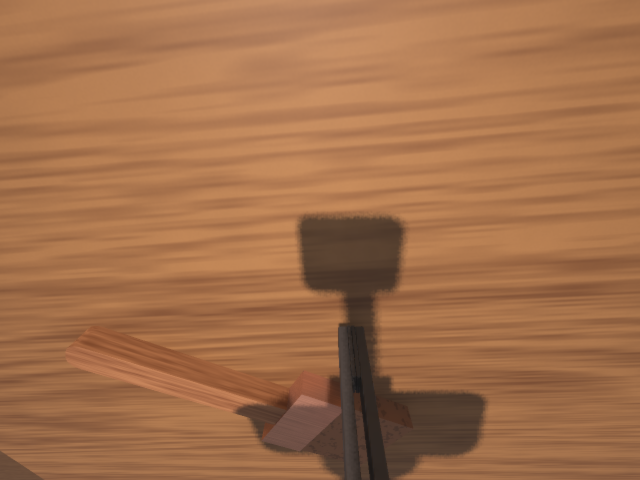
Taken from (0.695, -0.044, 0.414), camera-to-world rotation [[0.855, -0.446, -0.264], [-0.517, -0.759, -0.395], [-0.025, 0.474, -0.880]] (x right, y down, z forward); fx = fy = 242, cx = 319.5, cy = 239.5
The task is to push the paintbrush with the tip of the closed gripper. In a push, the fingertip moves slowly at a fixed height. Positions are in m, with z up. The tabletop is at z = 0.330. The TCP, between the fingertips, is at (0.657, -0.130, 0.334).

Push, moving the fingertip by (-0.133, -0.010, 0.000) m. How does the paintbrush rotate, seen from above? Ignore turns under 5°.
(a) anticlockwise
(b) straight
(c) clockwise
a

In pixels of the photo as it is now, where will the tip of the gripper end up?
(171, 415)

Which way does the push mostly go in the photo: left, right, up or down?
left

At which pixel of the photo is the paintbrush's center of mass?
(285, 407)
